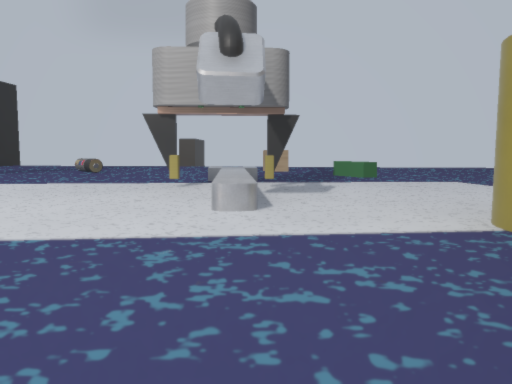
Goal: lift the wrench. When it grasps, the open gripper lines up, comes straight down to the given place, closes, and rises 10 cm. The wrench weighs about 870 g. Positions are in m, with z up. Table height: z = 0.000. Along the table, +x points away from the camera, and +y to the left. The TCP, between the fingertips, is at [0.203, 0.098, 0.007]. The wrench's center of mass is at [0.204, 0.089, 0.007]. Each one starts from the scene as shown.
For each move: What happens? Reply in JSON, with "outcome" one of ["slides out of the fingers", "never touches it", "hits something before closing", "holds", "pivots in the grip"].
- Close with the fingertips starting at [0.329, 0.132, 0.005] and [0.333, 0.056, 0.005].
{"outcome": "pivots in the grip"}
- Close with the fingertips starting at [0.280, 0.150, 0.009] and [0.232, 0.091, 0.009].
{"outcome": "hits something before closing"}
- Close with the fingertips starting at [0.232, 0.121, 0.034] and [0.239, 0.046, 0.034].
{"outcome": "never touches it"}
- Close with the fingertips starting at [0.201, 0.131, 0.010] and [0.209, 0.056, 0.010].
{"outcome": "holds"}
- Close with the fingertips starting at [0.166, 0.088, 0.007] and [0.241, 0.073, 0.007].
{"outcome": "hits something before closing"}
